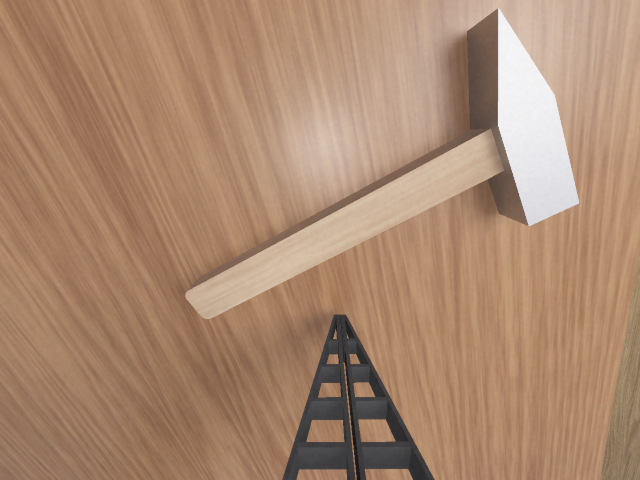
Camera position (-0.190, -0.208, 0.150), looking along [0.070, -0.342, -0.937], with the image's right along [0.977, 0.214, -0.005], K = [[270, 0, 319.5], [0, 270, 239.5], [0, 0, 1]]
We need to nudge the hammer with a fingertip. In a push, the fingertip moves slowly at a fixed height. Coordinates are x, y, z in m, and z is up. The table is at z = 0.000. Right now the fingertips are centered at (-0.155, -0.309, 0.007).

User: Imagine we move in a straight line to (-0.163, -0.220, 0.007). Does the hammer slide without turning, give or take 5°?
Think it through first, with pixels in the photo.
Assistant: The push goes from (339, 319) to (367, 175).
In the photo, it goes mostly up.
The center of mass is at (492, 154). Projected to the push's height, it's at (487, 154).
The push's line passes left of the center of mass.
Pushing up, left of the center of mass, turns it clockwise.
Answer: No.
